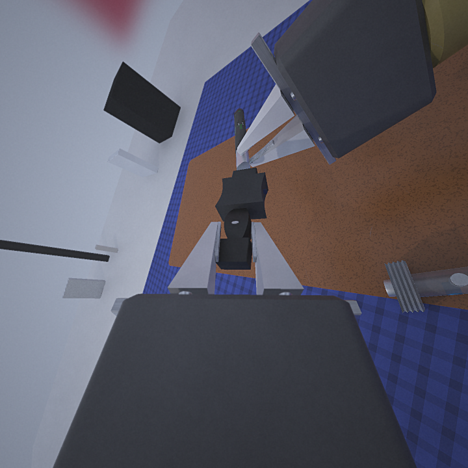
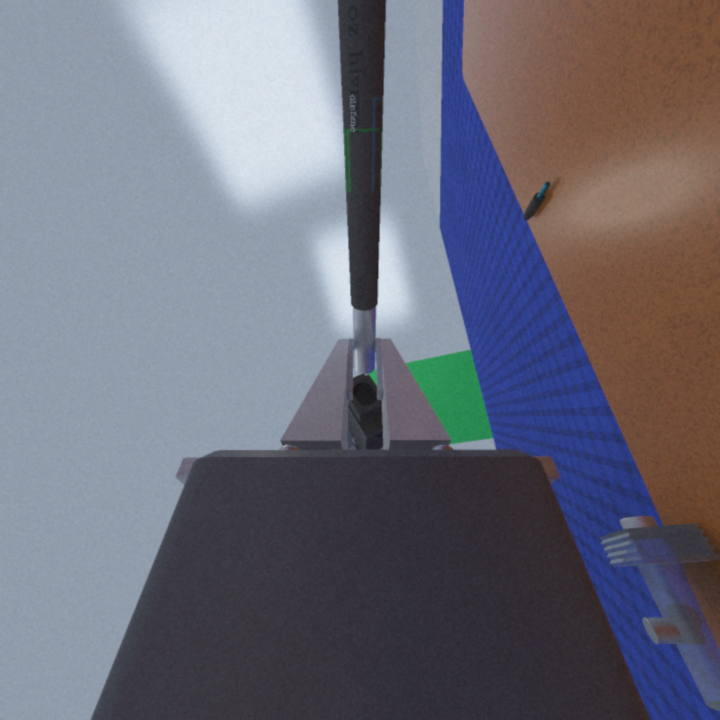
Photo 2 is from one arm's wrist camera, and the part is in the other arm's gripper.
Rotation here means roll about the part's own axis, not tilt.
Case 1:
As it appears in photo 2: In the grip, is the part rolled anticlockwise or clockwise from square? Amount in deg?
16° clockwise

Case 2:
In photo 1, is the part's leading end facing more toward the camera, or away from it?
away

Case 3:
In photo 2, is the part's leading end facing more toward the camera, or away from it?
toward

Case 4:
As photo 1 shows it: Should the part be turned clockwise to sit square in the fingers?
yes

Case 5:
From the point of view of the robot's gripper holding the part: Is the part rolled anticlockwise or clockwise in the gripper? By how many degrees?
16° anticlockwise
